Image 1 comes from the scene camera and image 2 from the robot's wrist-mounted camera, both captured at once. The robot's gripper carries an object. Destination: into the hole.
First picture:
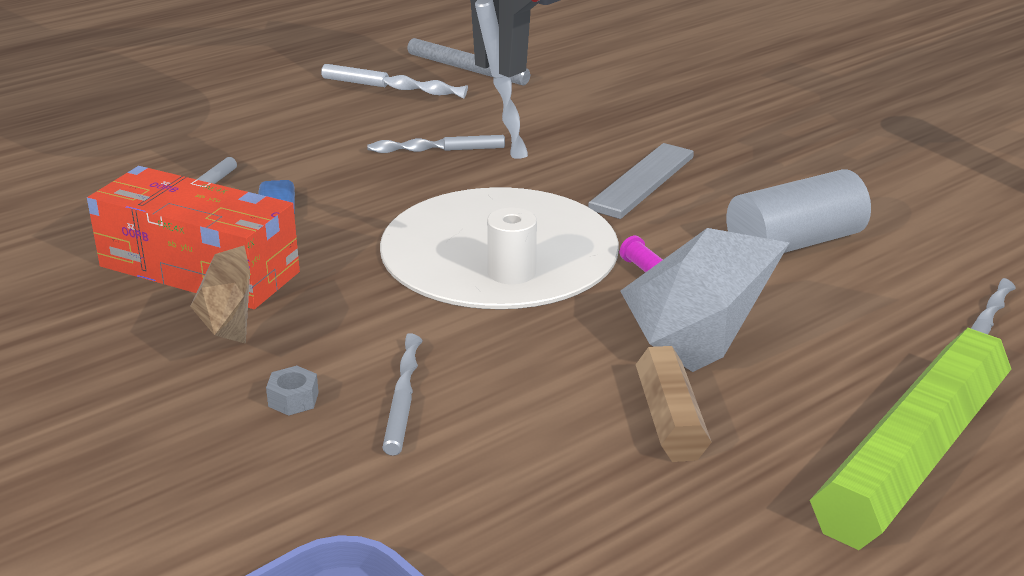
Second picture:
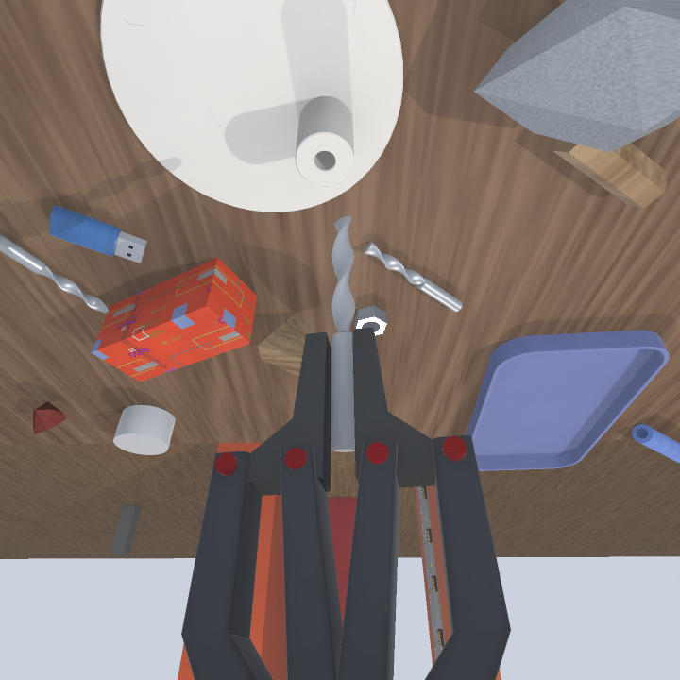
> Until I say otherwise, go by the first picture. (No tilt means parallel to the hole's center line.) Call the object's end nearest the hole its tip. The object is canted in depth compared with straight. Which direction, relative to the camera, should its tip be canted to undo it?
Toward the camera
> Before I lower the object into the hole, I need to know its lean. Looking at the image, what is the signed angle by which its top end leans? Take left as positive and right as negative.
11°
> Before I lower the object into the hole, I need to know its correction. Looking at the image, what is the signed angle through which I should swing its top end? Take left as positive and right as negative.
-11°
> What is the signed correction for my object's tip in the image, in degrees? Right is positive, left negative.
-11°
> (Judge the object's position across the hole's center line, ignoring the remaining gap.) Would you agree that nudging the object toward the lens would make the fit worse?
Yes
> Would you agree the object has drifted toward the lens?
Yes
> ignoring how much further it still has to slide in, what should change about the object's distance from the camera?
make it farther
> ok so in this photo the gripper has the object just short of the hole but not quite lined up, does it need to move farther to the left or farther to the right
farther to the left
